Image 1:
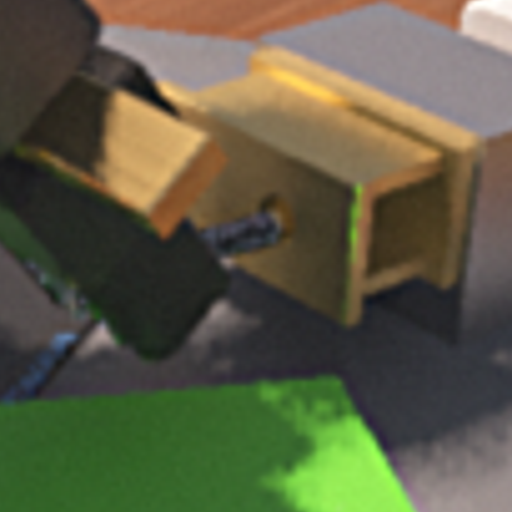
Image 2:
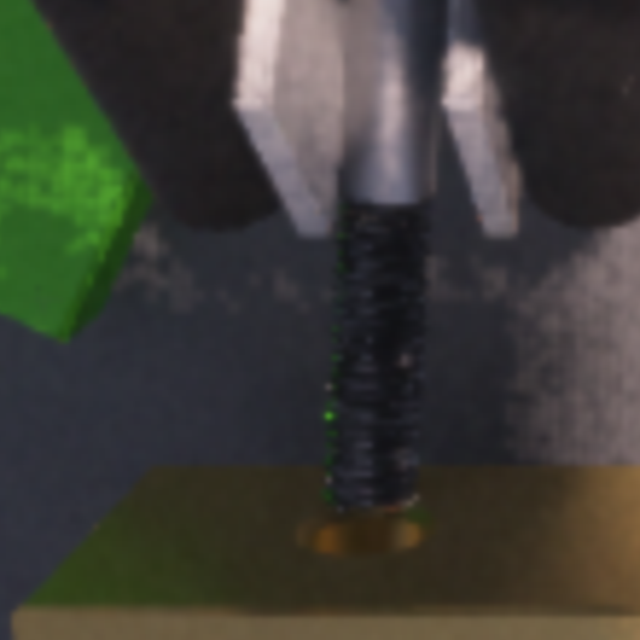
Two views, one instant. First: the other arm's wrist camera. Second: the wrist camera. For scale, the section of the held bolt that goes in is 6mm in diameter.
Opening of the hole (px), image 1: (277, 219)
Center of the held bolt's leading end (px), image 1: (269, 228)
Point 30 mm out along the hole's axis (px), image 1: (138, 268)
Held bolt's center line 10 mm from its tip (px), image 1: (221, 242)
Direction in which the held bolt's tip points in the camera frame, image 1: [0.86, -0.26, 0.44]
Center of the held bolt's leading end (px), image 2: (369, 498)
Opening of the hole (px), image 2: (366, 528)
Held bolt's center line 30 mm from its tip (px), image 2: (395, 26)
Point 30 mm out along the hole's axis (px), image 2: (343, 52)
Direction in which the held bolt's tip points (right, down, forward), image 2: [-0.10, 0.97, 0.21]
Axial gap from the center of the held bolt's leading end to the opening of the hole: 1.6 mm
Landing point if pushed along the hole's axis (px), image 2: (370, 522)
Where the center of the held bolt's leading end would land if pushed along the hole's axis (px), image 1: (276, 225)
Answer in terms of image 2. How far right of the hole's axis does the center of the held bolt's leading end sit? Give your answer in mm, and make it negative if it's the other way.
0.2
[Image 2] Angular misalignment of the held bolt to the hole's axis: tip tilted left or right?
Left
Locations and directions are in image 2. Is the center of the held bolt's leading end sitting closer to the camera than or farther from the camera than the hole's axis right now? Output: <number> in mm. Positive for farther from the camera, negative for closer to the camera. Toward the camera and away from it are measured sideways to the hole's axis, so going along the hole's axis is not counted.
1.1
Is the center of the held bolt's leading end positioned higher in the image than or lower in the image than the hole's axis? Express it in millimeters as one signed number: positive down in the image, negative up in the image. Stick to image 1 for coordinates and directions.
1.0
